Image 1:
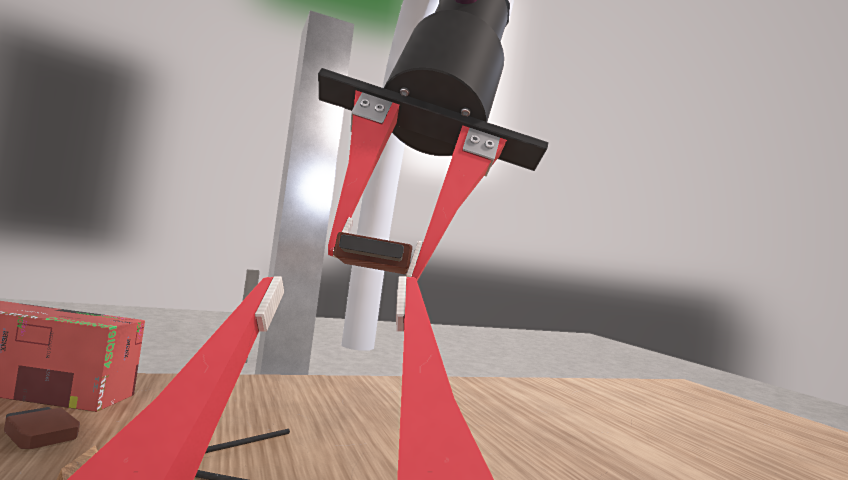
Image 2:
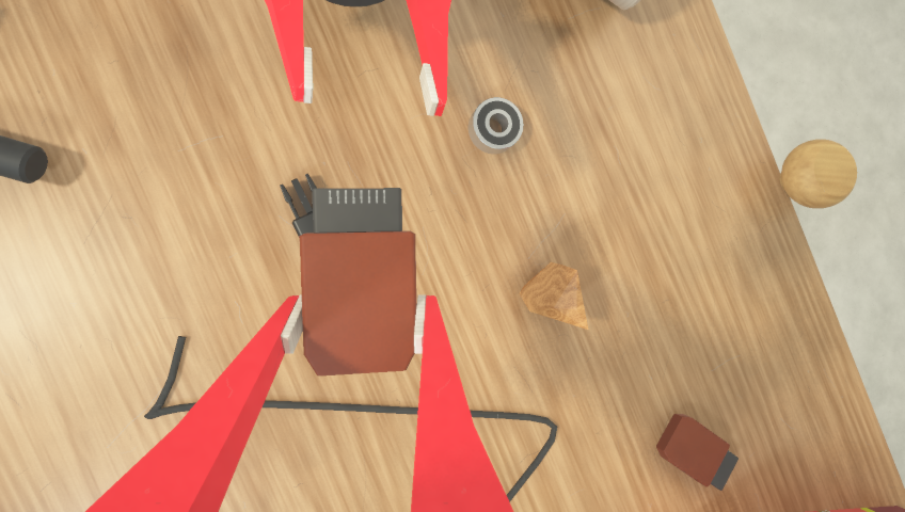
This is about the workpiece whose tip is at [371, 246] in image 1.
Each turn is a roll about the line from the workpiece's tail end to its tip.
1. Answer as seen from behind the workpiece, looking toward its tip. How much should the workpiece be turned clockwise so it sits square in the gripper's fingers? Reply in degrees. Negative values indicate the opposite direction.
-9
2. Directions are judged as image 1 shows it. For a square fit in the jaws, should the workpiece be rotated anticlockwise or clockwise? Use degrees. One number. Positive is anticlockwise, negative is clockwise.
-9
